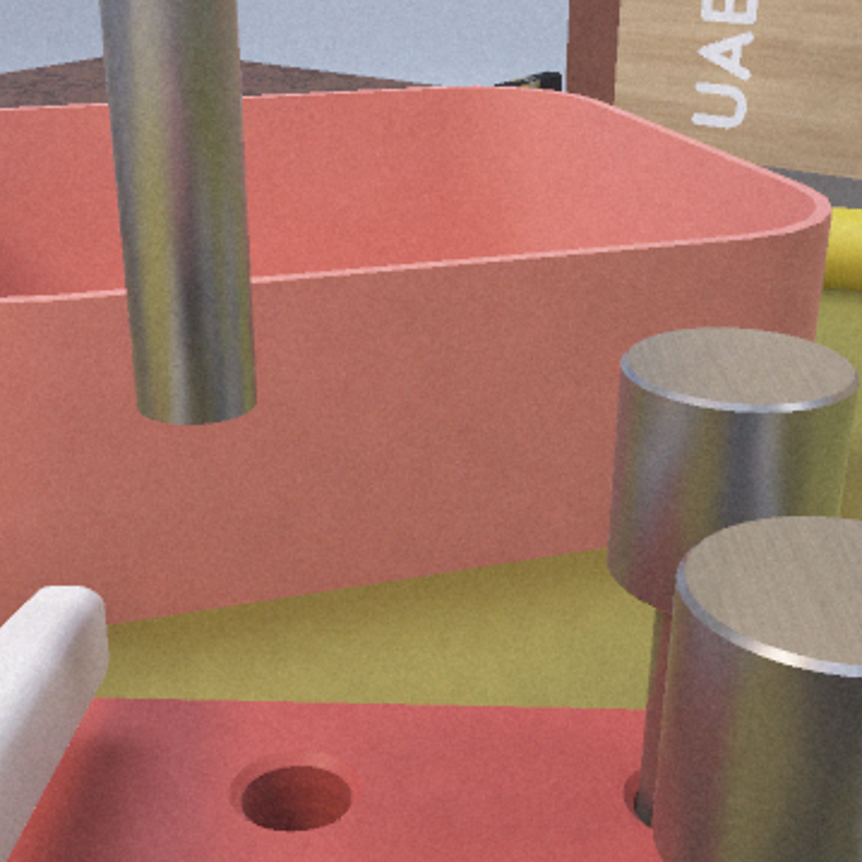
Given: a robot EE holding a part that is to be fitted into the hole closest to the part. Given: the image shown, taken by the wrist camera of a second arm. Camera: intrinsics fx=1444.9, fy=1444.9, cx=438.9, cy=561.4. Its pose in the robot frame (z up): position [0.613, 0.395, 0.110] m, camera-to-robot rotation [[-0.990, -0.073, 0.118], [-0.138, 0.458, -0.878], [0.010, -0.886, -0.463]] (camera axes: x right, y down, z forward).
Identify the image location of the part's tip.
(197,402)
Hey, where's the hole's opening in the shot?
(296,789)
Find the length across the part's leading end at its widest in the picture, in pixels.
121
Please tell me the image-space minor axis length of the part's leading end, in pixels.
43
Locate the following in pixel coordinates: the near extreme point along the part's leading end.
(197,424)
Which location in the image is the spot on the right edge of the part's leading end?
(257,399)
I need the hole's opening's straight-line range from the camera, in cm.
15.4 cm
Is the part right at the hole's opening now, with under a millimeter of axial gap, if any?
no
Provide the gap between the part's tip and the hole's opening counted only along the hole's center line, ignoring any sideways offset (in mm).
43.4
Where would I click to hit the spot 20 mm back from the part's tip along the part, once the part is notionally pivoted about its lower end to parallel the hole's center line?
(181,180)
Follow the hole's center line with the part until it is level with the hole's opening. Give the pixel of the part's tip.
(225,790)
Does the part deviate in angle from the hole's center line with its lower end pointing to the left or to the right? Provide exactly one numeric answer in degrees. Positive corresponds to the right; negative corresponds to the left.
0
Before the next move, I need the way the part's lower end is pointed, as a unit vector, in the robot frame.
[0.00, 0.00, -1.00]
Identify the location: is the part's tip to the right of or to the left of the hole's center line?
left
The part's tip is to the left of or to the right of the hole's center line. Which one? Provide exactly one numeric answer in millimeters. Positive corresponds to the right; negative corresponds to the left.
-7.4
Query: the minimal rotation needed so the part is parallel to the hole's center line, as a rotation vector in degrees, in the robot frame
[0, 0, 0]
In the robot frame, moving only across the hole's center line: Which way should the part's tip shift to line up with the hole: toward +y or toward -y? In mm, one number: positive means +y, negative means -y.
-1.3
